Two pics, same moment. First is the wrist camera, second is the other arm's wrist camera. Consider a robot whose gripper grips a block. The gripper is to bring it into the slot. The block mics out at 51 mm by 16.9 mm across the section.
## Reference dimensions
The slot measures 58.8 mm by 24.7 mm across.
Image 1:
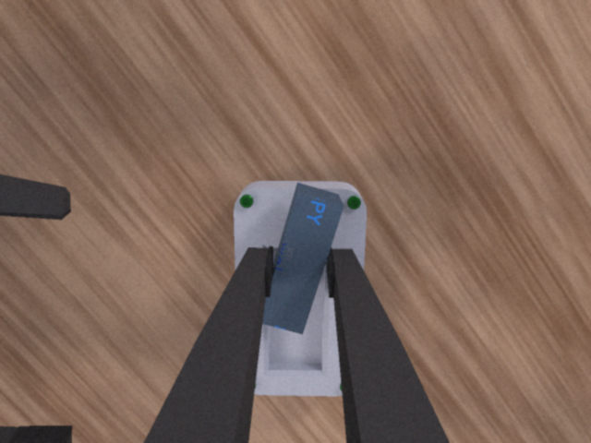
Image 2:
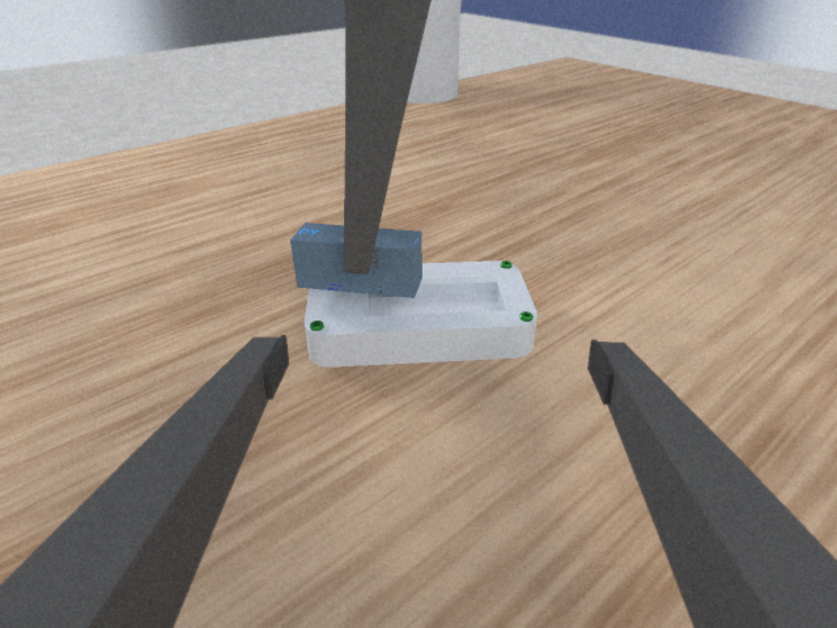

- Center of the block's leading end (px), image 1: [299, 247]
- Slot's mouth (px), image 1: [296, 313]
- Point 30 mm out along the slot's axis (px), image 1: [295, 349]
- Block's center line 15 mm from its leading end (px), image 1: [300, 259]
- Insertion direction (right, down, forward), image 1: [0.01, -0.26, 0.97]
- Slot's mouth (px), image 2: [435, 295]
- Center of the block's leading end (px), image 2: [360, 282]
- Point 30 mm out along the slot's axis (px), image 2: [436, 233]
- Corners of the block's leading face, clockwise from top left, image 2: [311, 268], [422, 278], [414, 298], [297, 287]
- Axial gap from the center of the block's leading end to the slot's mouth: 7.0 mm
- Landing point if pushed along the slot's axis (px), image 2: [361, 296]
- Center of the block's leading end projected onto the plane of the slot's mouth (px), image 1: [299, 242]
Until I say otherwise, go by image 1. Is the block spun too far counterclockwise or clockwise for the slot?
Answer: Clockwise
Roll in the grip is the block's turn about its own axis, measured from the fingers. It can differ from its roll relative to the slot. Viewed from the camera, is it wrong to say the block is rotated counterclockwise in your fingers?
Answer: Yes
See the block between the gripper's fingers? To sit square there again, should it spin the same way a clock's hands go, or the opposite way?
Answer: It should spin the opposite way to a clock's hands, by 16°.
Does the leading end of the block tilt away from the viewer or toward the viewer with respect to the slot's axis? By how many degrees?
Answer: 1° away
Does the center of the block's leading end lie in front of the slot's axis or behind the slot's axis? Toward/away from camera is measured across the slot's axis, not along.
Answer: In front
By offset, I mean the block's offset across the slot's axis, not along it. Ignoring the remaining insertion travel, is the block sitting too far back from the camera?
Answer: No.
